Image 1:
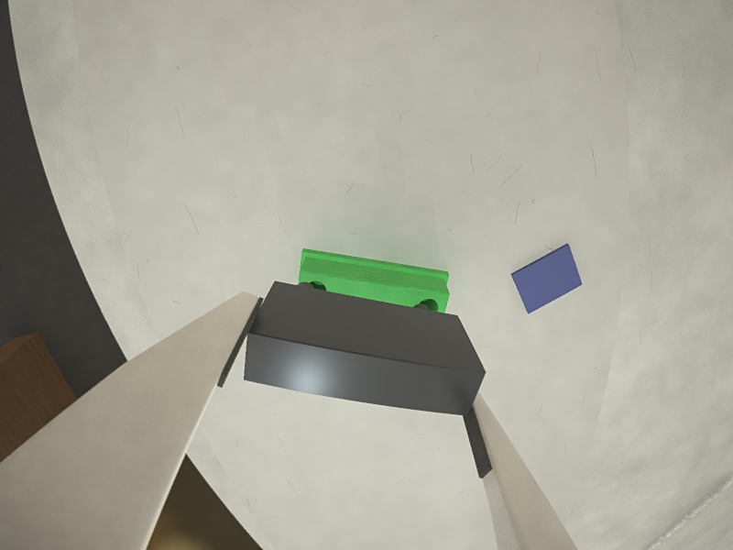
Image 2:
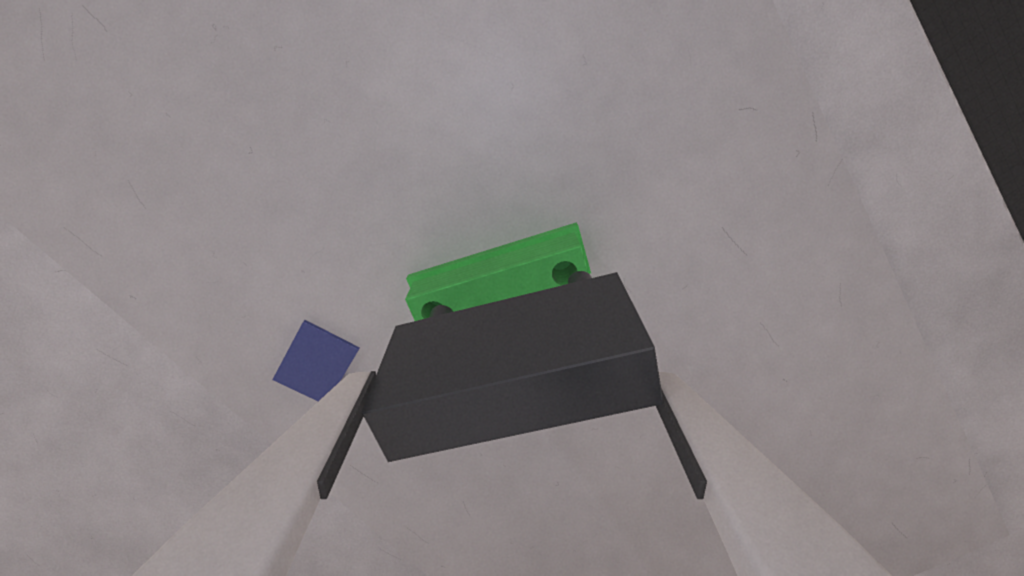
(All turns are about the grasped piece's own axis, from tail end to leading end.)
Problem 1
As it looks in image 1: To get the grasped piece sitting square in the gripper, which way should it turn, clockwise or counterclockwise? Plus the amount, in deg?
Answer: 15° clockwise

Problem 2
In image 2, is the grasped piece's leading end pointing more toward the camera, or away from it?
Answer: away

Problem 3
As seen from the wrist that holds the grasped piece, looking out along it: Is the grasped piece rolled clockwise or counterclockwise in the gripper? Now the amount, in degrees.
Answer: 15° counterclockwise
